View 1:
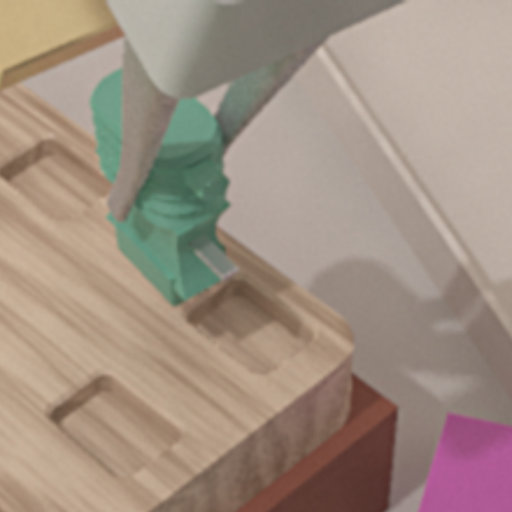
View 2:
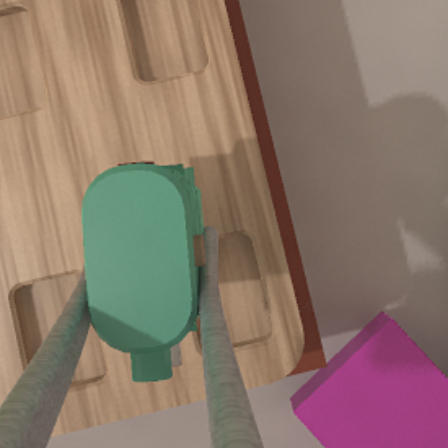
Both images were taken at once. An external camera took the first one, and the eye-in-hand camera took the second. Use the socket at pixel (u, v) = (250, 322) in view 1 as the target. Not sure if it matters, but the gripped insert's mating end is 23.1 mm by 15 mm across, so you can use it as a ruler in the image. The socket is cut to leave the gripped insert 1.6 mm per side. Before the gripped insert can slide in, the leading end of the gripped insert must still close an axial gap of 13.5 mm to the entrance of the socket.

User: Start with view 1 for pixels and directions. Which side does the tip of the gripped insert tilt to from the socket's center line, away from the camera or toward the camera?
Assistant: away

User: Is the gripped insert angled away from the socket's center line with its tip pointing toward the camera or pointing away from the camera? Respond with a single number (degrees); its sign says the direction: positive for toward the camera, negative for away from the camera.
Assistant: -2

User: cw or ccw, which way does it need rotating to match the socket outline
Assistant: ccw

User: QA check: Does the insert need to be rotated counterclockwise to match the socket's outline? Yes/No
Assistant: Yes

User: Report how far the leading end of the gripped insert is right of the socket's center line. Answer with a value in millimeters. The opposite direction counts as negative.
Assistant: -17.0

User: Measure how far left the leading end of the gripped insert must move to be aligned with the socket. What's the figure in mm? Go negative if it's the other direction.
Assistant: -17.0

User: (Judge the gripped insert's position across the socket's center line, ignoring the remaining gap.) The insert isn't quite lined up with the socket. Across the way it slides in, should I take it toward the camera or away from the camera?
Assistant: toward

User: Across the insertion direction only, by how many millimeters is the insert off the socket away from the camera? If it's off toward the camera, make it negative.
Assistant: +6.3 mm

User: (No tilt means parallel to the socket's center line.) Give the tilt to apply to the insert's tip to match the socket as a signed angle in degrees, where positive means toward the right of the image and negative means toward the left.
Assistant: -2°

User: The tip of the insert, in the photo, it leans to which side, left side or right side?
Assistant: right
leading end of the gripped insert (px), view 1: [172, 264]
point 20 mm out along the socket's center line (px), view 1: [249, 260]
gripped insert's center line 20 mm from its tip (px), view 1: [164, 199]
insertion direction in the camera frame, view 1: [0.04, 0.57, 0.82]
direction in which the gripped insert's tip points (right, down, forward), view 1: [0.07, 0.54, 0.84]
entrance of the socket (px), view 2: [225, 293]
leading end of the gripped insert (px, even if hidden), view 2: [172, 240]
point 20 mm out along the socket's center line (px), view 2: [224, 305]
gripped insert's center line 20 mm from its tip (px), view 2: [159, 247]
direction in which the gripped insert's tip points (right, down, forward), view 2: [0.04, 0.07, 1.00]
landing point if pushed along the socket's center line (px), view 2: [176, 237]
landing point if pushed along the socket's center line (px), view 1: [175, 305]
